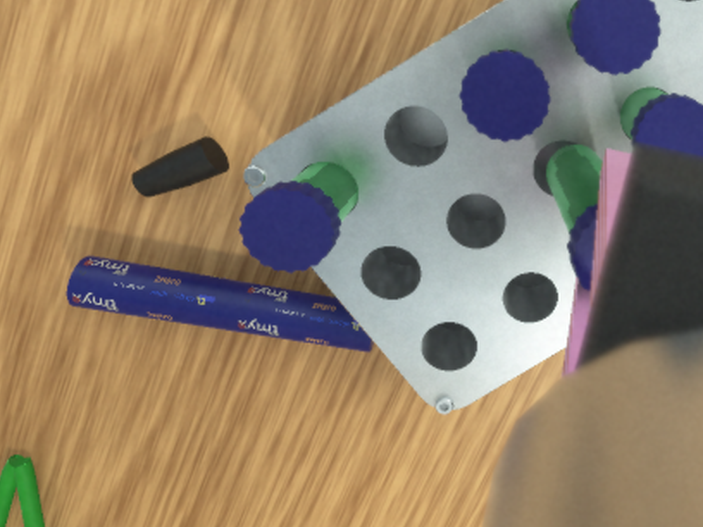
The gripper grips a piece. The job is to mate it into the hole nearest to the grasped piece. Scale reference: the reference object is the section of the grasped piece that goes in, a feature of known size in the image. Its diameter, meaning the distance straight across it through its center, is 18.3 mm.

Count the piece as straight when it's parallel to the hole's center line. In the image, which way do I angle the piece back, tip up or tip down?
Tip down
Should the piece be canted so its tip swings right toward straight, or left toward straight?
Right
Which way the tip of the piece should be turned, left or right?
It should be turned to the right.
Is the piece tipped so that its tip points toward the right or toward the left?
Its tip points toward the left.
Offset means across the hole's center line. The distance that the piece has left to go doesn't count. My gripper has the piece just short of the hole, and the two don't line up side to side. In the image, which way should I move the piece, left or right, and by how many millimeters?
Left, 3.4 mm
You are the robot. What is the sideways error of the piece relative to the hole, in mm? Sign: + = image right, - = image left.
+3.4 mm
